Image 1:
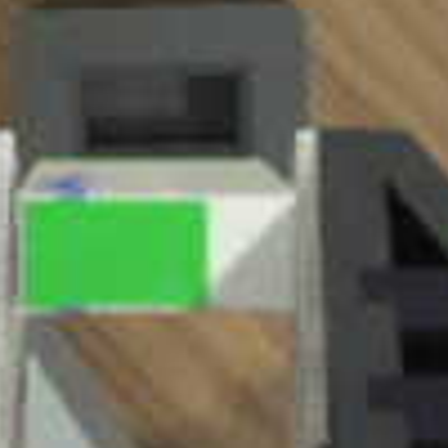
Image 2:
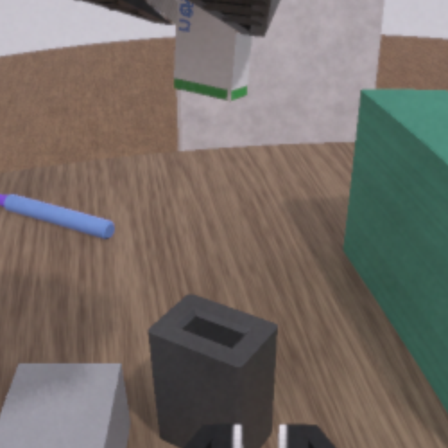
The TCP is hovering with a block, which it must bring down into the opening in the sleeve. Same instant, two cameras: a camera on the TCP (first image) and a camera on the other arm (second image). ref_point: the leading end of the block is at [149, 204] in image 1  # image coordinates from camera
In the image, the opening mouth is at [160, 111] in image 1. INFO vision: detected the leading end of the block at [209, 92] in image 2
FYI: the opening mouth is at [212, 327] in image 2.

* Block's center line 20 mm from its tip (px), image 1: [154, 232]
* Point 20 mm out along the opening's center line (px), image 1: [158, 132]
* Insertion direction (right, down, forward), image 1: [0.00, -0.10, 0.99]
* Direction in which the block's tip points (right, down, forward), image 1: [-0.03, -0.04, 1.00]
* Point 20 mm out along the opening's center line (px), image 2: [211, 266]
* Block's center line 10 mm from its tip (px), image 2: [212, 49]
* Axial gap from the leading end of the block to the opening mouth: 66.4 mm
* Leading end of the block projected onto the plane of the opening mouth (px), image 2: [212, 327]
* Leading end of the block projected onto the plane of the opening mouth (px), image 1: [161, 111]
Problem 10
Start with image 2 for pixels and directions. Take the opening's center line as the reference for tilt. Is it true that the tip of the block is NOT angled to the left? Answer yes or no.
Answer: no
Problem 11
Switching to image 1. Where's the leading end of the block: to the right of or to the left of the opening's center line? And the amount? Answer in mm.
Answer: 0.0 mm
